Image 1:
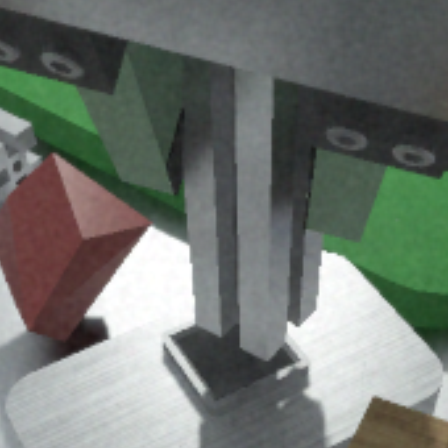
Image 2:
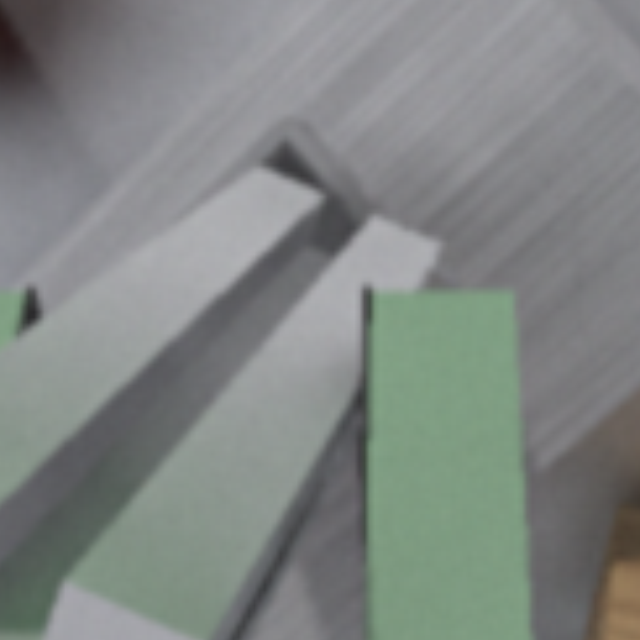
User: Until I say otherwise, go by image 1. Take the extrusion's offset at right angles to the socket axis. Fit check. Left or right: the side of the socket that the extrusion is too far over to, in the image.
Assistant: Right
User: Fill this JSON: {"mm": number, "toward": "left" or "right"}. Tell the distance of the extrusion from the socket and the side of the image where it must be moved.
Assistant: {"mm": 5.5, "toward": "left"}
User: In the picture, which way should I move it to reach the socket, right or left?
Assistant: left
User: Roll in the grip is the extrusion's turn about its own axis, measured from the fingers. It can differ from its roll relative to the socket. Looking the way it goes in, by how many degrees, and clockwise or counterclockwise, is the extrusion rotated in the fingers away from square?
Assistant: It's rotated 22° clockwise away from square.
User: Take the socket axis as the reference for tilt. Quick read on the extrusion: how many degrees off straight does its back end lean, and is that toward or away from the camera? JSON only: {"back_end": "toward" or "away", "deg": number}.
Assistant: {"back_end": "away", "deg": 2}
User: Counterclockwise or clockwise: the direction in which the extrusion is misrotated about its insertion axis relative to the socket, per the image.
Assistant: counterclockwise
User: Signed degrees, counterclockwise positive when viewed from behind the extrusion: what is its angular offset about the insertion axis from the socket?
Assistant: +24
